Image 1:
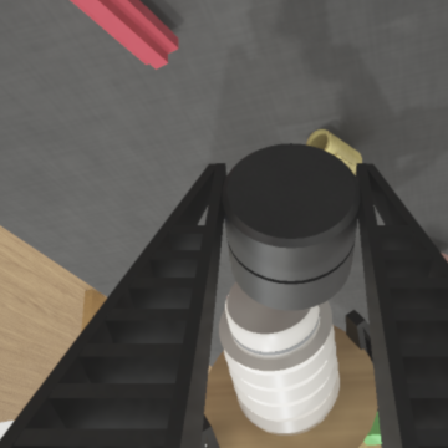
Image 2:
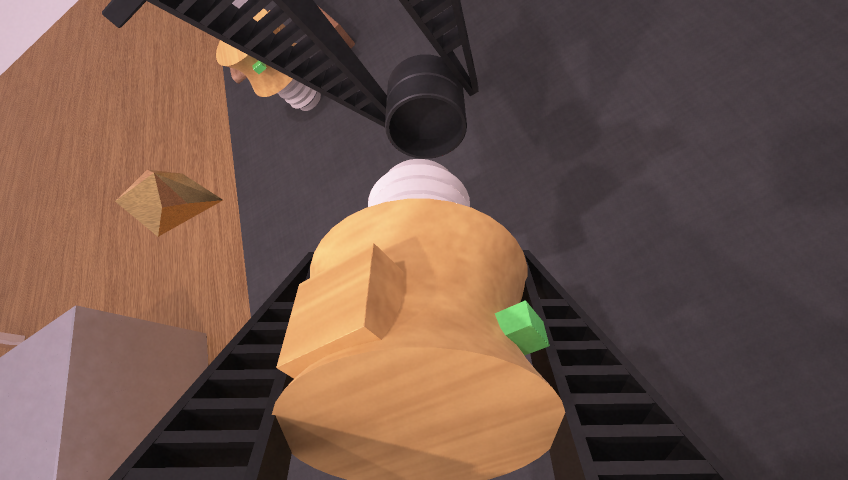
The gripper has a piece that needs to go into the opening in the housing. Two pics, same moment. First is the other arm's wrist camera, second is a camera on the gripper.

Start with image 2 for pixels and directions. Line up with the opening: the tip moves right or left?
Right
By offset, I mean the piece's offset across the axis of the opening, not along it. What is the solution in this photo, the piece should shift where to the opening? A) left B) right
B
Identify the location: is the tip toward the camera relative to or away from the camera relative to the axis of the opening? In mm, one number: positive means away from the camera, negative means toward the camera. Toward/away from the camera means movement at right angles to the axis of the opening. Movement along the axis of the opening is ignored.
5.9
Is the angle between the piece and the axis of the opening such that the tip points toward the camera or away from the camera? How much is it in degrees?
12 deg away
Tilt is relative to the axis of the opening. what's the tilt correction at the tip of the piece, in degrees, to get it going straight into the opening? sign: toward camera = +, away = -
+12°
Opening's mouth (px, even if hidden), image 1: (291, 256)
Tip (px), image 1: (270, 296)
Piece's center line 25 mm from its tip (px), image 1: (282, 355)
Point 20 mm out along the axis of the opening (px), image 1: (291, 302)
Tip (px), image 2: (419, 190)
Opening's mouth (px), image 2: (426, 129)
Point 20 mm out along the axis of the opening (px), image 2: (426, 170)
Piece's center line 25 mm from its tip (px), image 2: (419, 241)
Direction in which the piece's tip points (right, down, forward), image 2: [-0.01, -0.66, 0.75]
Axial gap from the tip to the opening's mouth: 23.1 mm
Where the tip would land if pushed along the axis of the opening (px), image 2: (418, 142)
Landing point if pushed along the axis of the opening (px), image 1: (268, 244)
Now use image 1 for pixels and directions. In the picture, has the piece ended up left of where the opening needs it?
Yes
